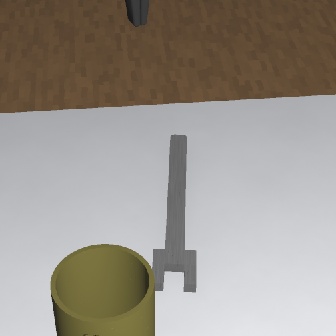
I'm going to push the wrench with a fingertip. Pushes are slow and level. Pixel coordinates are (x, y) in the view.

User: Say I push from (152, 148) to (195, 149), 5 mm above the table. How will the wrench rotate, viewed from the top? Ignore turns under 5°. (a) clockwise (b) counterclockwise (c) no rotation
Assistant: a
